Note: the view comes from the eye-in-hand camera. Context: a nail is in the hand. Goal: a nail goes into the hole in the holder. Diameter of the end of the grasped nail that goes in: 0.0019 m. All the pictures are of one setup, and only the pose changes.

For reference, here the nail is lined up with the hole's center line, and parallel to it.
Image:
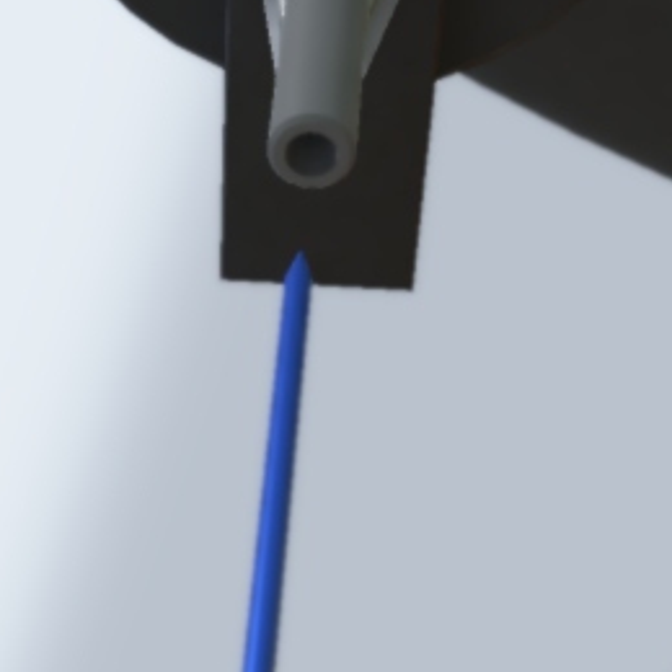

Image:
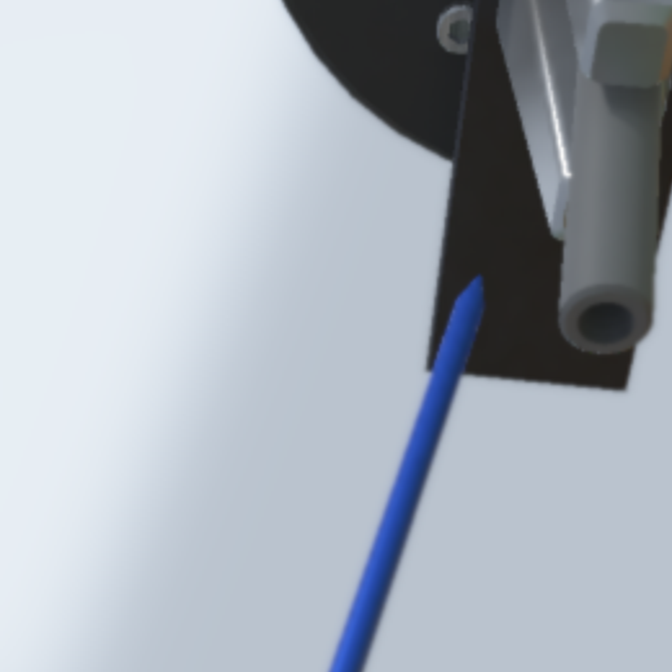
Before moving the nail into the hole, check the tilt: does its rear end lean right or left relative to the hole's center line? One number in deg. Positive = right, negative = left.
-8.3

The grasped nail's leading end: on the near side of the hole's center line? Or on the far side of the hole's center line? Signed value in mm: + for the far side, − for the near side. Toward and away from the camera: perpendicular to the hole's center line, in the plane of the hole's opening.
-4

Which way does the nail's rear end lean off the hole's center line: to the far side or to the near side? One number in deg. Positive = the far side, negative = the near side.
-1.9
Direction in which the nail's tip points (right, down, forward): [0.31, -0.79, 0.53]

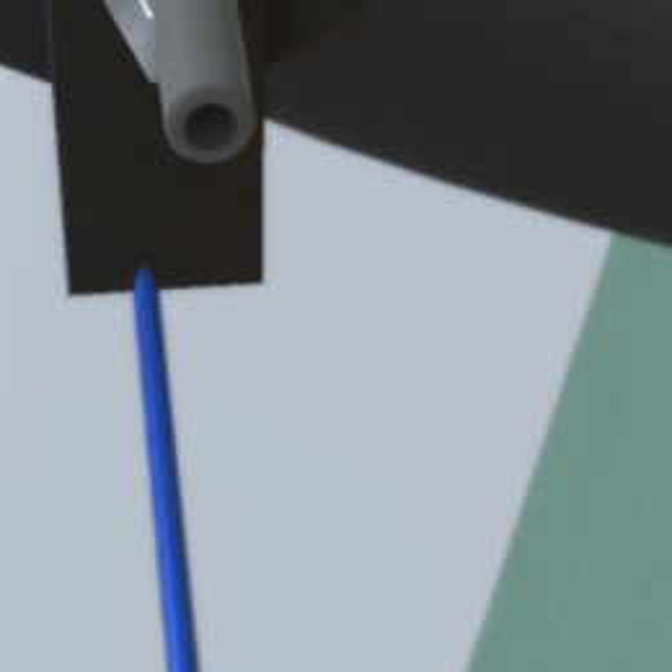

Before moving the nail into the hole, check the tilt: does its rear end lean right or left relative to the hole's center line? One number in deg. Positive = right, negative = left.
0.0

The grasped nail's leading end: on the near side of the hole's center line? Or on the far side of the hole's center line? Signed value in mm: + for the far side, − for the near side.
4

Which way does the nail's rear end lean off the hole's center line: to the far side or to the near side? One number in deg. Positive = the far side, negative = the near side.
0.0
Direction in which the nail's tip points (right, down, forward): [-0.07, -0.81, 0.58]
